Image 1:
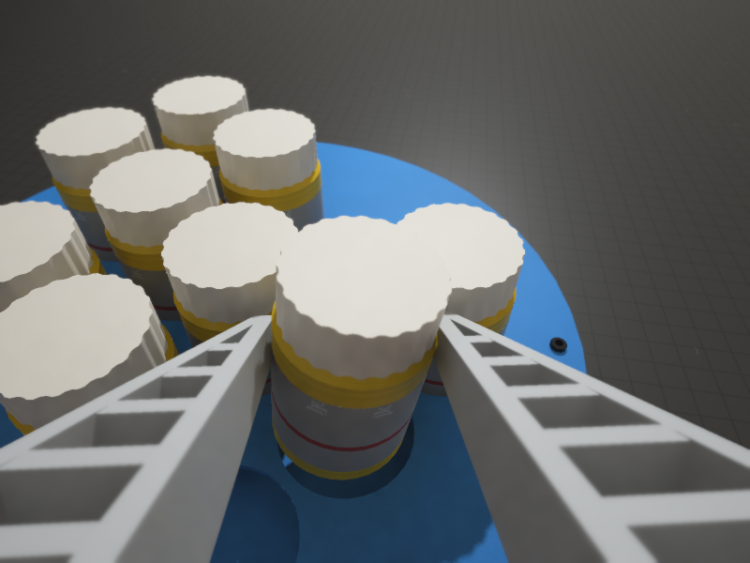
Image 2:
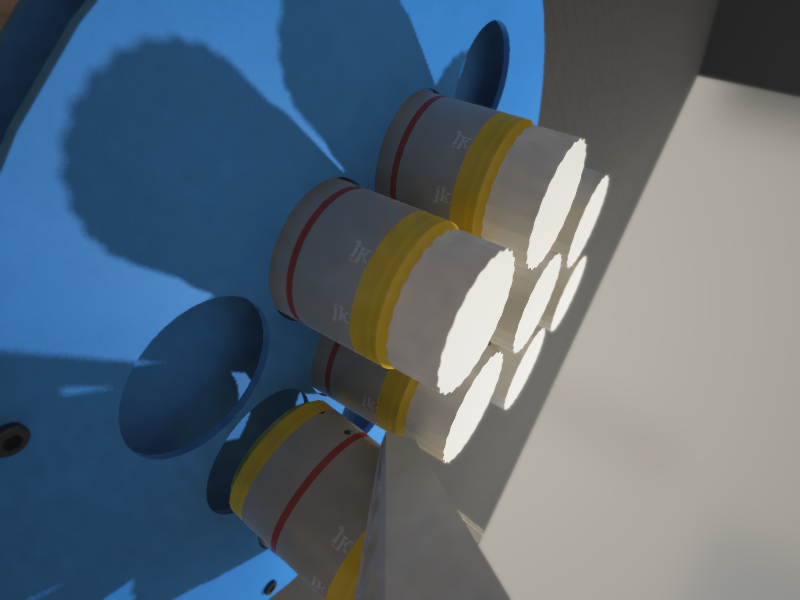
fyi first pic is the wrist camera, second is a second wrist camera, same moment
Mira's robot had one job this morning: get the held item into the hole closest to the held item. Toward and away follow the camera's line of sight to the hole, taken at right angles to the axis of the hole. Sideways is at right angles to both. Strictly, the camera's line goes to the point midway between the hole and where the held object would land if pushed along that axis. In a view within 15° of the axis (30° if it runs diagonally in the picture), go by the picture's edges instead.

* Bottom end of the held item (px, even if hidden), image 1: [339, 417]
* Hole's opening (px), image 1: [346, 428]
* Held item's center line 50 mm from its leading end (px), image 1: [362, 284]
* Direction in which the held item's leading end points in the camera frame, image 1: [-0.14, 0.71, 0.69]
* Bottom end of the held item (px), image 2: [278, 451]
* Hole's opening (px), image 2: [263, 450]
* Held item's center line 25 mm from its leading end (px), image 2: [348, 512]
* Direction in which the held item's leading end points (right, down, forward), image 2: [-0.79, -0.51, 0.36]
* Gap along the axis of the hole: 3.9 mm
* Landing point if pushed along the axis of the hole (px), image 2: [267, 444]
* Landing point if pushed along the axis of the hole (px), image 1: [339, 425]

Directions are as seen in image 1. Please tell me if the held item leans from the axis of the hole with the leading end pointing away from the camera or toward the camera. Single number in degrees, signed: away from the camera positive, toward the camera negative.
0

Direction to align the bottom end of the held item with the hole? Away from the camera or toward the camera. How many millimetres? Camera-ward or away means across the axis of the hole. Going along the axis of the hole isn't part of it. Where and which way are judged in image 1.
Toward, 1.2 mm

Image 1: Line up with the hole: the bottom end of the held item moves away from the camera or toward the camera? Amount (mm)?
Toward, 1.2 mm

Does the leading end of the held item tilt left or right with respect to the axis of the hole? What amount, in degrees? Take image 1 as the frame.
Left, 7 degrees

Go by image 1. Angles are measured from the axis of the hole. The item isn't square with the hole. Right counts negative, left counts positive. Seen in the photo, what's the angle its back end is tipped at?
-7°

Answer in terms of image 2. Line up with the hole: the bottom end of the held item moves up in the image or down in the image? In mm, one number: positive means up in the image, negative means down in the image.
-2.0

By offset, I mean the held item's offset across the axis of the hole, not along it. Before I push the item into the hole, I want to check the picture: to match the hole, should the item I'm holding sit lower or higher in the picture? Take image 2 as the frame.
lower
